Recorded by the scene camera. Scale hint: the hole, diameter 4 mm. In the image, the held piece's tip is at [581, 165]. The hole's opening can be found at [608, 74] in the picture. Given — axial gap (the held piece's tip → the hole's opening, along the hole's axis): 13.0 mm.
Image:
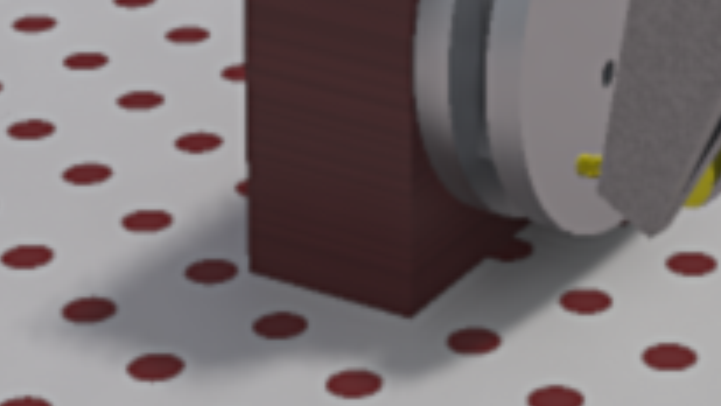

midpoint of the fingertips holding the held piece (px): [658, 194]
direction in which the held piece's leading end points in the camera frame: [-0.80, 0.00, 0.60]
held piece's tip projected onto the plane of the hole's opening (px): [494, 143]
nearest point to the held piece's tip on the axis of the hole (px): [690, 93]

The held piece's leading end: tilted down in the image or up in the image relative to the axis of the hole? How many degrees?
Hard to tell from this view: probably between 3° up and 34° down. I'd look again from closer, or from another side.

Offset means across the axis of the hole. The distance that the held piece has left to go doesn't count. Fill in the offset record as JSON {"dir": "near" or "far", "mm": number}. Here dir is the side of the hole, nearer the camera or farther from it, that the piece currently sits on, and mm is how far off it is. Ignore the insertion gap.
{"dir": "near", "mm": 28.5}

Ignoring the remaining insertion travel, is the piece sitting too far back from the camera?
No.

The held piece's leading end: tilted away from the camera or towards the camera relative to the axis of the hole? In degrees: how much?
Can't tell exactly from this view: probably between 12° towards and 30° away. A closer look or another angle would help.
